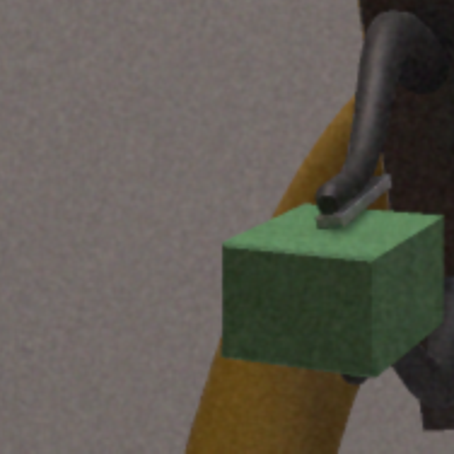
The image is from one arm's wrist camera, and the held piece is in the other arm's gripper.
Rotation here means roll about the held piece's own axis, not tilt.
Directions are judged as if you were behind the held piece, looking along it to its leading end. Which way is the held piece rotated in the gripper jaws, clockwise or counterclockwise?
Counterclockwise

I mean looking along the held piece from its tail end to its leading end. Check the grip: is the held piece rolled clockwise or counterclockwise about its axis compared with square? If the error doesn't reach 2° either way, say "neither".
Counterclockwise
